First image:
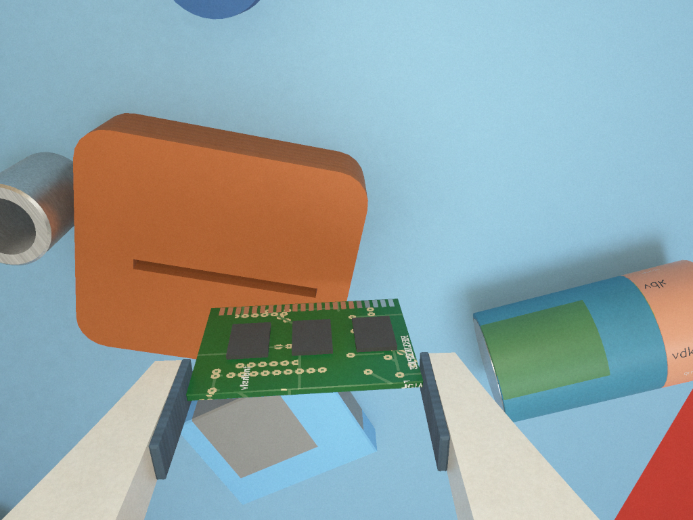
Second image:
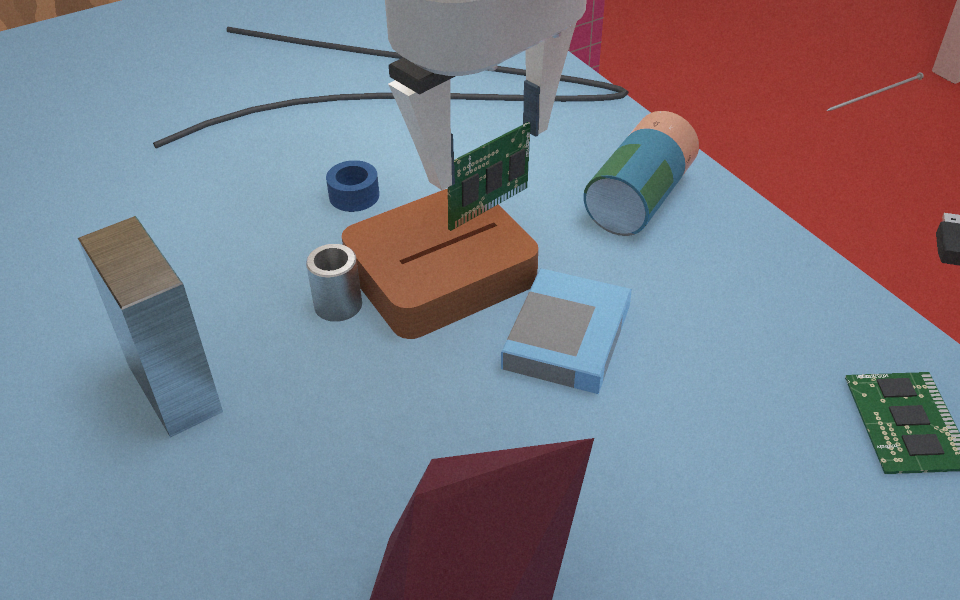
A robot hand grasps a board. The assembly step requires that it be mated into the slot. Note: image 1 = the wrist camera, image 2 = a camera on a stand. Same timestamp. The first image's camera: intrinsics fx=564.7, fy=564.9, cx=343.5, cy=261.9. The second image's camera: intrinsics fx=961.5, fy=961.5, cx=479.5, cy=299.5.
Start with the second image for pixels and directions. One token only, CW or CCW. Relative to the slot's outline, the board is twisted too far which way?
CCW
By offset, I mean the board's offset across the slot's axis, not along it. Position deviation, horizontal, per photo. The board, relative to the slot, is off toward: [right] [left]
Right
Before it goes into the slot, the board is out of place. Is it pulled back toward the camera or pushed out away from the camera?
Pushed out
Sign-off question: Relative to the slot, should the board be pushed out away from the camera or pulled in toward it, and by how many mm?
In toward the camera, 11.7 mm
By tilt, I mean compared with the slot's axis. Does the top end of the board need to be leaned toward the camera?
Yes
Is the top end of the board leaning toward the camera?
No
